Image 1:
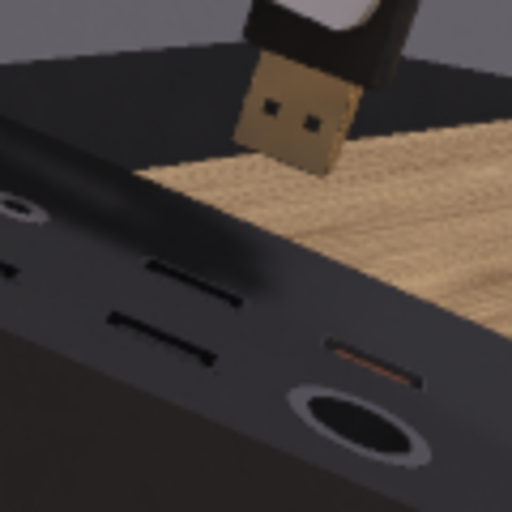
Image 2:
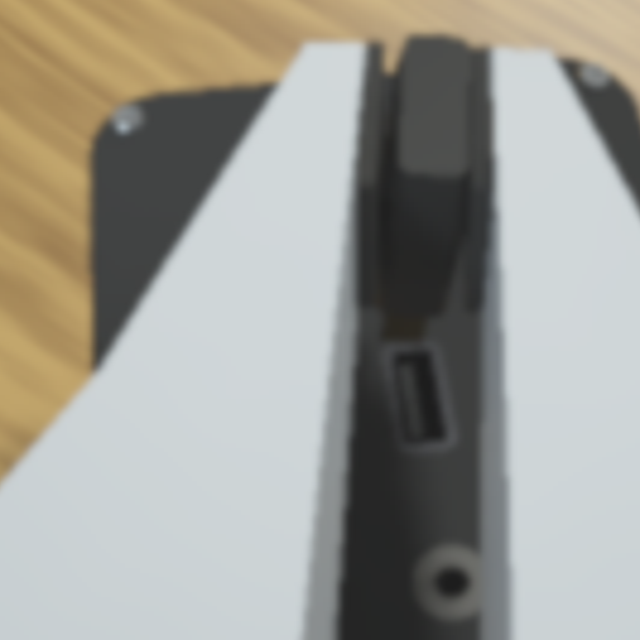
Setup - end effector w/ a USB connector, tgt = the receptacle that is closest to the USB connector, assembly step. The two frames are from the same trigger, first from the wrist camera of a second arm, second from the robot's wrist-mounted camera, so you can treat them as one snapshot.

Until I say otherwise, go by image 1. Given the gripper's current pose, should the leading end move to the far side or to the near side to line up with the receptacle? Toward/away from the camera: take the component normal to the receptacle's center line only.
near side

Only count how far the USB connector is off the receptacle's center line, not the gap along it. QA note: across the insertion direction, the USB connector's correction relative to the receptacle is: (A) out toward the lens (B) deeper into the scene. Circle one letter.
A

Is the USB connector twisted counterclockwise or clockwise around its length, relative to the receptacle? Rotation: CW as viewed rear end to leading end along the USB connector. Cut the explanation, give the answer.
clockwise

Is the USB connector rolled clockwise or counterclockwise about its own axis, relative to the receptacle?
clockwise

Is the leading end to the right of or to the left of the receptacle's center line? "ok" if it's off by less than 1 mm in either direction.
right

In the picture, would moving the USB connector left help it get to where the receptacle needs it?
Yes

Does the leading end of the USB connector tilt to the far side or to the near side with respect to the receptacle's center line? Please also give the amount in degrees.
far side, 1 deg

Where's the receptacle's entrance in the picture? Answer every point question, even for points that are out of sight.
[194, 284]

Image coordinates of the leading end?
[281, 158]

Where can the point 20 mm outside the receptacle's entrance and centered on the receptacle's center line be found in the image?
[259, 133]

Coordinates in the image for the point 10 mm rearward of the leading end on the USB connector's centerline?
[309, 79]

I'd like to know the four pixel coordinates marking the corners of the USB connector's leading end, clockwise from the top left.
[230, 142], [242, 137], [333, 173], [323, 179]

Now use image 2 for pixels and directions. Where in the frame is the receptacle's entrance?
[419, 396]

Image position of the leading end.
[404, 293]

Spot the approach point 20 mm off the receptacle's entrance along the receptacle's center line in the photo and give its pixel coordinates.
[428, 310]

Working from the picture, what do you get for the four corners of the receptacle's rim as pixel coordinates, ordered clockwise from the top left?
[390, 352], [431, 348], [449, 441], [406, 446]

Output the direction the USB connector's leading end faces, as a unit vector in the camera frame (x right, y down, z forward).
[-0.07, 0.61, 0.79]

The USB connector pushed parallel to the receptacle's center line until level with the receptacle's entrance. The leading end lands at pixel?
[397, 371]

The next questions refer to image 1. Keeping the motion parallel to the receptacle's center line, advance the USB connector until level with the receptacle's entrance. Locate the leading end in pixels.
[223, 292]
